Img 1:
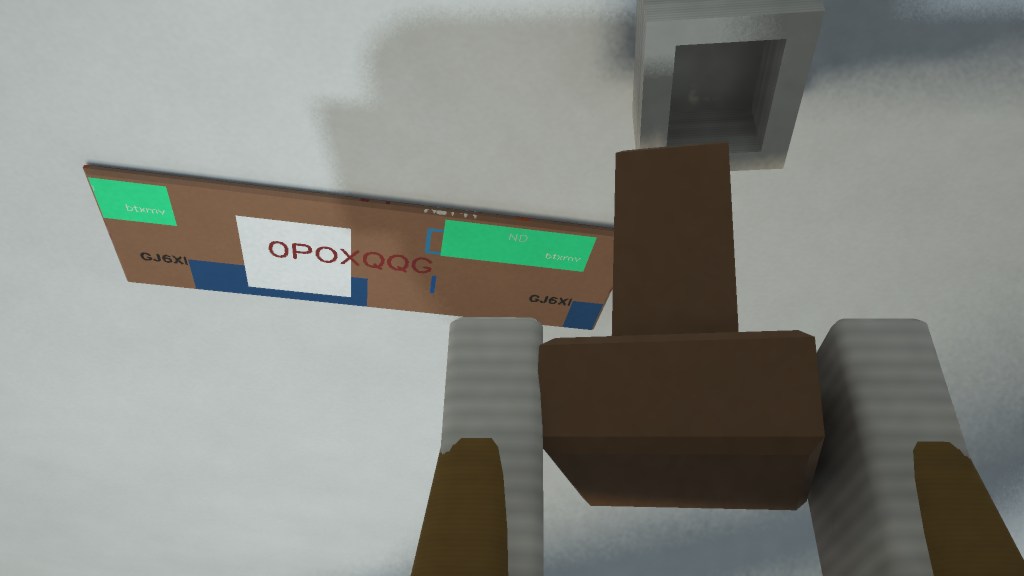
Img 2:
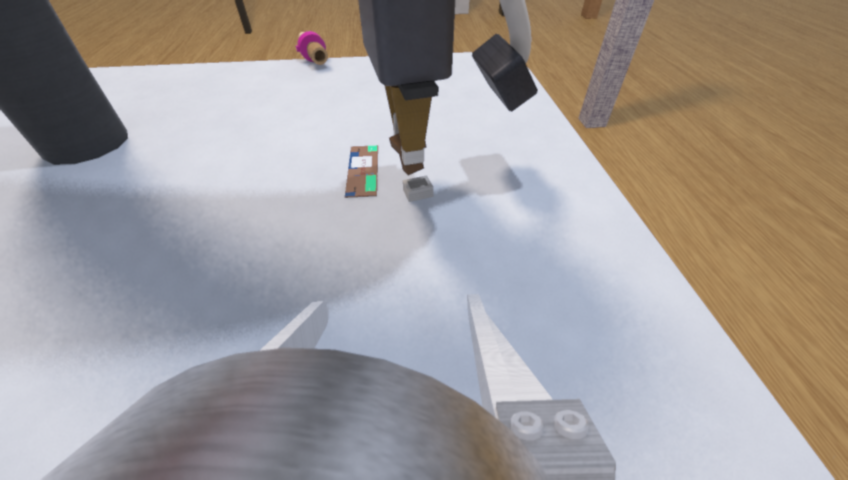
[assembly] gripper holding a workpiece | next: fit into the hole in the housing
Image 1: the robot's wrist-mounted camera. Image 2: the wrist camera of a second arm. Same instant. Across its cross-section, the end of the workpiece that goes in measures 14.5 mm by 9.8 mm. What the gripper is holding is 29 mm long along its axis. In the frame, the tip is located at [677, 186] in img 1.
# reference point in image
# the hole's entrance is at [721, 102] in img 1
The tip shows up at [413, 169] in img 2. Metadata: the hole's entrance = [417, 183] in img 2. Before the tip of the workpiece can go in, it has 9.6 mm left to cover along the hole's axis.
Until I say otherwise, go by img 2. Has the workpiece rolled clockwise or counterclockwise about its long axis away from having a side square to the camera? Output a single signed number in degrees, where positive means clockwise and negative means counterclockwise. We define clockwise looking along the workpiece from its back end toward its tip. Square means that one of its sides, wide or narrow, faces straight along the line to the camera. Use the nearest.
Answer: -19
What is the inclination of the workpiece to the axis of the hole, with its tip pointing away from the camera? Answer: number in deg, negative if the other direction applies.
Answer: -1
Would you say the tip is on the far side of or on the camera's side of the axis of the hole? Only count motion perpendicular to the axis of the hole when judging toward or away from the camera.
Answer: Far side
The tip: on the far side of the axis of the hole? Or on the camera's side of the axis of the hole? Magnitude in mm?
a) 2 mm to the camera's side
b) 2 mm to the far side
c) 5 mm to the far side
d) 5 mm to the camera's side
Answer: c
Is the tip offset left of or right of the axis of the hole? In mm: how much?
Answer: Left, 3 mm
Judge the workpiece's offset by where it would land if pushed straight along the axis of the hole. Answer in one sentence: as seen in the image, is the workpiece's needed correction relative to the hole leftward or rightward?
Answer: Its needed correction is rightward.
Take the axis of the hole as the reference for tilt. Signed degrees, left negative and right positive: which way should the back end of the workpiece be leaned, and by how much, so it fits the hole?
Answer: +9°
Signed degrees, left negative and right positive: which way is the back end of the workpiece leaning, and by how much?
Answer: -9°
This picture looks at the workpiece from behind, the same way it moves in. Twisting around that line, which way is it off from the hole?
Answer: Counterclockwise.
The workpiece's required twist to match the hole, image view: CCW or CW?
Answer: CW
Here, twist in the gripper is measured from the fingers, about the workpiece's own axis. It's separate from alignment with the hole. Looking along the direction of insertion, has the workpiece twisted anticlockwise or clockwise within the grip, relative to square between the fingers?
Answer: anticlockwise
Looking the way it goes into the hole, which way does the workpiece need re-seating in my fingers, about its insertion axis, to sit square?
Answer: Clockwise
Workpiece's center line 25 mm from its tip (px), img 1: [682, 439]
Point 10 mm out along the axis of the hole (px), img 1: [734, 175]
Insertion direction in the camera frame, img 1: [0.02, -0.82, 0.57]
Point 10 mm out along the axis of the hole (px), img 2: [417, 172]
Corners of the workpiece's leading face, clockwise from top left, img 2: [403, 170], [418, 164], [423, 169], [408, 175]
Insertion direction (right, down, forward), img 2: [0.00, 0.69, 0.72]
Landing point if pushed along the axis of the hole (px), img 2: [413, 180]
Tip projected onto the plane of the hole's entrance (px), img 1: [668, 116]
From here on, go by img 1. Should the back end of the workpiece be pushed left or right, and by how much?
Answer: Right, 5°
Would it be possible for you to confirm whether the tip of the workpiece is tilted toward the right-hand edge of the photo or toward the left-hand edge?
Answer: It is tilted toward the right-hand edge.
